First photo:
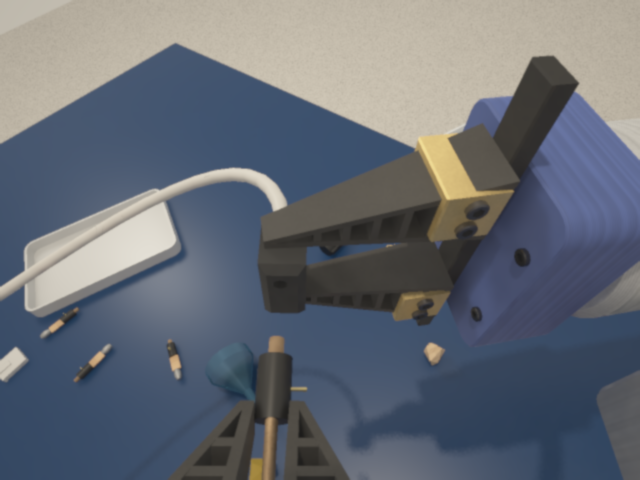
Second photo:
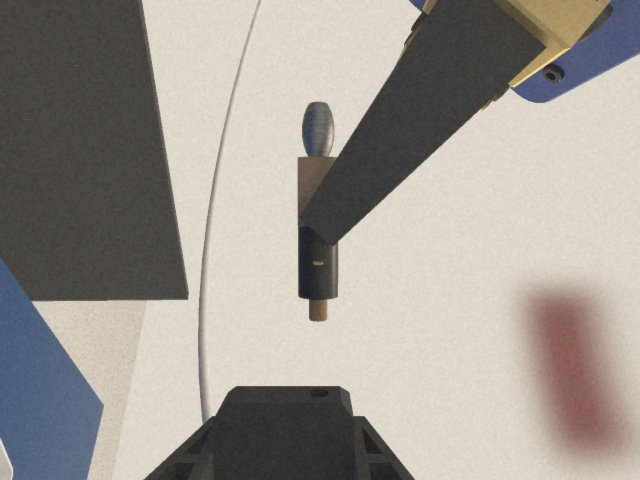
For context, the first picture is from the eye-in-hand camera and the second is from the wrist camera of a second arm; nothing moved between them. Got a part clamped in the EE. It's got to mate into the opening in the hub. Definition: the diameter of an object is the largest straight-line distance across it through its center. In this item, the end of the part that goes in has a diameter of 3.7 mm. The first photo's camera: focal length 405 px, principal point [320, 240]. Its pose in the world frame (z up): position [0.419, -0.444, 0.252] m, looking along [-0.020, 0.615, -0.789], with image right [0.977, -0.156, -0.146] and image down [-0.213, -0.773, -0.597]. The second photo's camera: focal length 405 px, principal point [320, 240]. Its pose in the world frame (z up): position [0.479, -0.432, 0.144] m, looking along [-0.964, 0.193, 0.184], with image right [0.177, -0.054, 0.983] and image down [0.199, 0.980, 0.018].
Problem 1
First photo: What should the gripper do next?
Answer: It's lined up and straight, so guide it straight in.

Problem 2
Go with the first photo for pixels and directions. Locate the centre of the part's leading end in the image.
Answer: [276, 338]

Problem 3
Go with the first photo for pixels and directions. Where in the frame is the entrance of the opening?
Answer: [280, 284]

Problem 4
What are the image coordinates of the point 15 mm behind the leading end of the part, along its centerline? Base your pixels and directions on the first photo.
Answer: [273, 401]

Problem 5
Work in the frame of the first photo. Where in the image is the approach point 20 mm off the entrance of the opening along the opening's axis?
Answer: [275, 356]

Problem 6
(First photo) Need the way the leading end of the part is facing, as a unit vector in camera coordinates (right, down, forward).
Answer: [0.00, -0.81, 0.58]

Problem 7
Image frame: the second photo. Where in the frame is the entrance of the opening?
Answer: [318, 393]

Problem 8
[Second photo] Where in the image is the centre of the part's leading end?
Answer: [318, 319]

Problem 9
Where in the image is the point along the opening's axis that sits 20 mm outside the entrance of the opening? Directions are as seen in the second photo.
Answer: [318, 297]

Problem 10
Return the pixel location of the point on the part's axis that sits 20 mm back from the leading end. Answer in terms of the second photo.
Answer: [318, 222]

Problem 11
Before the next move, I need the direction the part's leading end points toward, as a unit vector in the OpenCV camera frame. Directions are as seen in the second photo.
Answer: [0.00, 1.00, 0.04]

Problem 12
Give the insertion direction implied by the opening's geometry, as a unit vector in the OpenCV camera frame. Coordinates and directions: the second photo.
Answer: [0.00, 1.00, 0.04]

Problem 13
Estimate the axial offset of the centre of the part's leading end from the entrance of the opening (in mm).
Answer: 15 mm

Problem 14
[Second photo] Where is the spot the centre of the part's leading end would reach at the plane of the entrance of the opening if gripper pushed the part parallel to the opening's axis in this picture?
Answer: [318, 393]

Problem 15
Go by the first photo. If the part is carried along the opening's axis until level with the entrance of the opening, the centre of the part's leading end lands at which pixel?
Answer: [280, 284]

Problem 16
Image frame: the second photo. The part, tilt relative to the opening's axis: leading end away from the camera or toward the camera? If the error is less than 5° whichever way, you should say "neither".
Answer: neither
